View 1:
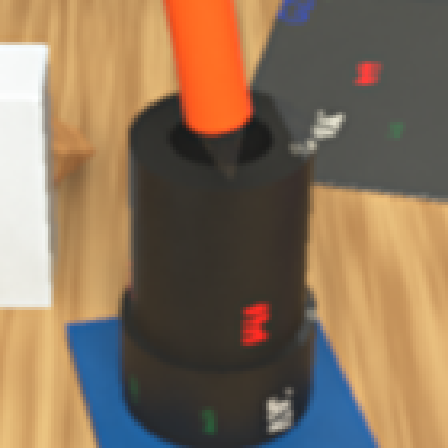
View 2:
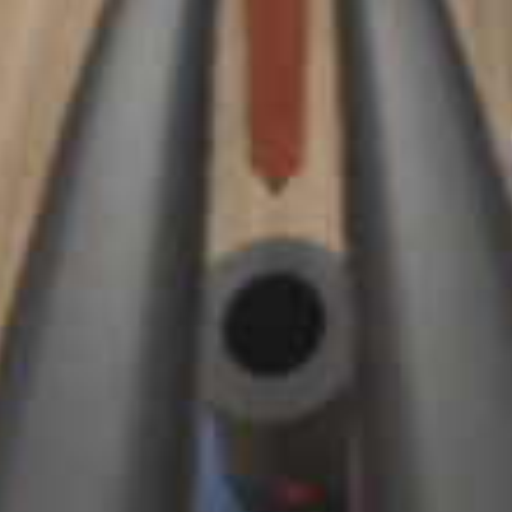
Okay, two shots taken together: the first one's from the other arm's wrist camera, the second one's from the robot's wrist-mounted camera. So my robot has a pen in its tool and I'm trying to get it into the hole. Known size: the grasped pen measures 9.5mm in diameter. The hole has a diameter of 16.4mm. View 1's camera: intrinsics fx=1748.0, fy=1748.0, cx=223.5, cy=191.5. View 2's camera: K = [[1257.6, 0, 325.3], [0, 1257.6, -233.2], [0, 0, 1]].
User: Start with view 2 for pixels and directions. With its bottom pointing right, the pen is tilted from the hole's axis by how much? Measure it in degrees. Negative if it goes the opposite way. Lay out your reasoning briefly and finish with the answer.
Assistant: Bottom at [275, 194]
30 mm back along its center line: [275, 87]
If it were straight, that would be at [243, 87]
The difference has a component of 30.5 px right
At about 6.7 px/mm, that's 30.5 / 6.7 = 4.6 mm
Its tail end leans asin(4.6 / 30) = 9° that way, so its bottom points left
Answer: -9
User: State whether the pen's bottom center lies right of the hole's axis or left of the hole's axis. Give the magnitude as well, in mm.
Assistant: right, 6.4 mm
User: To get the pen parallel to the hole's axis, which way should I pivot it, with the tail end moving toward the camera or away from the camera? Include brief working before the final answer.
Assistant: Bottom at [275, 194]
30 mm back along its center line: [275, 87]
If it were straight, that would be at [243, 87]
The difference has a component of 8.7 px toward the camera
At about 5.46 px/mm, that's 8.7 / 5.46 = 1.6 mm
Its tail end leans asin(1.6 / 30) = 3° that way, so its bottom points away from the camera
Answer: away
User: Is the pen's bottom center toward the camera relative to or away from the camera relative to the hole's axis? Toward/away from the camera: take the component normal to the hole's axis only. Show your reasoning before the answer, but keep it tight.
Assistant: View 2: bottom at [275, 194], hole at [273, 322]
View 1: bottom at [229, 177], hole at [221, 136]
Let g be the gap along the axis, d the offset away from view 2's camera, and s the offset to the right in view 2
s ≈ 6.4 mm
In view 2 it looks 18.1 mm out along the axis: 0.46 g + 0.89 d - 0.03 s = 18.1
In view 1 it looks -6.1 mm out along the axis: 0.83 g - 0.51 d - 0.22 s = -6.1
Solving: g = 5.3 mm, d = 17.8 mm
Answer: away
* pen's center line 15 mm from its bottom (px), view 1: [214, 93]
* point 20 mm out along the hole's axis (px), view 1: [223, 26]
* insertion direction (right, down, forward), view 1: [-0.02, 0.81, 0.58]
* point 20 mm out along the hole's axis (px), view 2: [252, 258]
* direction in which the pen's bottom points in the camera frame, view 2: [-0.03, 0.76, 0.65]
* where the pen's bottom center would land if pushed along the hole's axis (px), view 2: [280, 211]
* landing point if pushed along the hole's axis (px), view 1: [228, 206]
